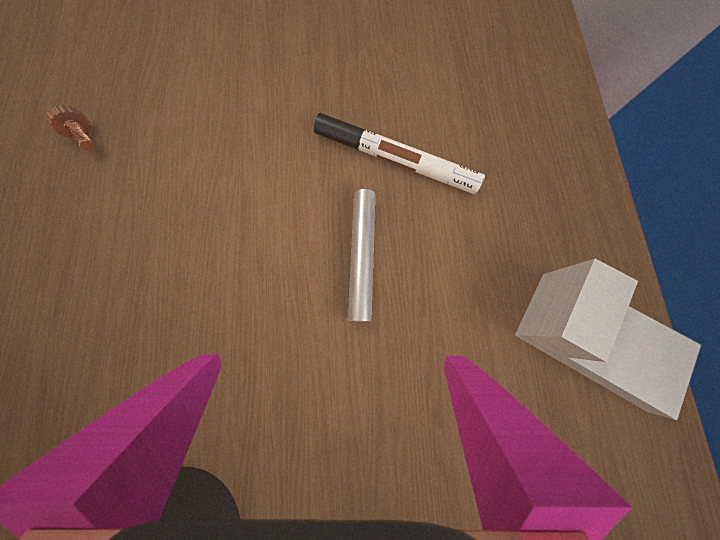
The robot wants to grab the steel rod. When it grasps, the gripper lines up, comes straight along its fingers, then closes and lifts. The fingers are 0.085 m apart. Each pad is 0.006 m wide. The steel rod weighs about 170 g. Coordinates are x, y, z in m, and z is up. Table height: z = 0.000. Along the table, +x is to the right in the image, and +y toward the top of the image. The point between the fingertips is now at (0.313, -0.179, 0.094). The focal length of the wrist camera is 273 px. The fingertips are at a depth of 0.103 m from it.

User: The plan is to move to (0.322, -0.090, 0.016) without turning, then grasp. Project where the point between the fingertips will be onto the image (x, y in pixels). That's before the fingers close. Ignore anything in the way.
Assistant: (358, 222)

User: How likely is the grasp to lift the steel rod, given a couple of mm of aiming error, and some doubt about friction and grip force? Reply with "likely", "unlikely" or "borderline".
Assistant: borderline
